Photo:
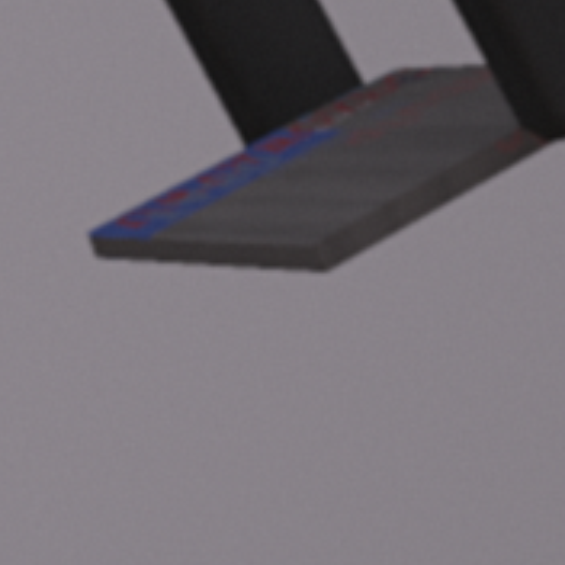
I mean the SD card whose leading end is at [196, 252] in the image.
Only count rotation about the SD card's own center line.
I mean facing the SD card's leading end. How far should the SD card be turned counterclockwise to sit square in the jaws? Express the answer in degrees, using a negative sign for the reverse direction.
8
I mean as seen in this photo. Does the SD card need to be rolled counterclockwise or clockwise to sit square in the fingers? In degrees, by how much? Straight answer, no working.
8° counterclockwise
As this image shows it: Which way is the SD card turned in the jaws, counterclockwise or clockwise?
Clockwise
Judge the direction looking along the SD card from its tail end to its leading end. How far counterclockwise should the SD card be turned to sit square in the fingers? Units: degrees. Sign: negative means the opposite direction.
-8
